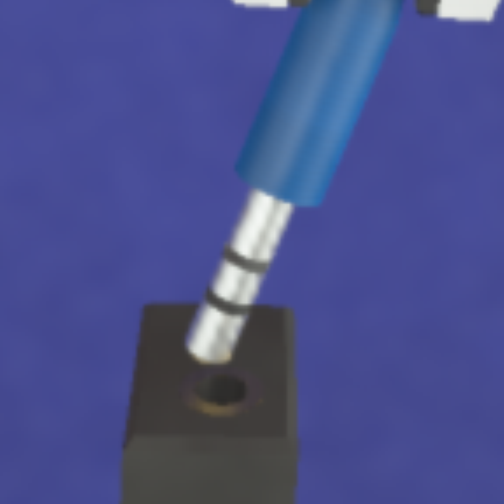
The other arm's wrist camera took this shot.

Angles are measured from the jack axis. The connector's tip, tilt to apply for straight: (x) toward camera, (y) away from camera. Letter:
y

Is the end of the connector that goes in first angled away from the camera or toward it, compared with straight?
toward

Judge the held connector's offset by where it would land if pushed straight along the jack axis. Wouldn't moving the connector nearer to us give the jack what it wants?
Yes

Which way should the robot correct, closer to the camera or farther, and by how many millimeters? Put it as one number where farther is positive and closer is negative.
-0.9 mm

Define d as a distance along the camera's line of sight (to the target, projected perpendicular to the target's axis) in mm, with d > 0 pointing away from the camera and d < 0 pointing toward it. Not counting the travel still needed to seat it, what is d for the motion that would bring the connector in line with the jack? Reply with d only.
-0.9

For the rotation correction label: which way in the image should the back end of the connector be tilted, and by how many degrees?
Left, 19°

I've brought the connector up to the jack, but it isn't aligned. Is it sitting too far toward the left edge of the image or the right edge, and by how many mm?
The left edge, 1.4 mm

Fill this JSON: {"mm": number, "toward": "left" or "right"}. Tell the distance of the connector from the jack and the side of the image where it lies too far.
{"mm": 1.4, "toward": "left"}

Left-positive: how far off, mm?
1.4 mm
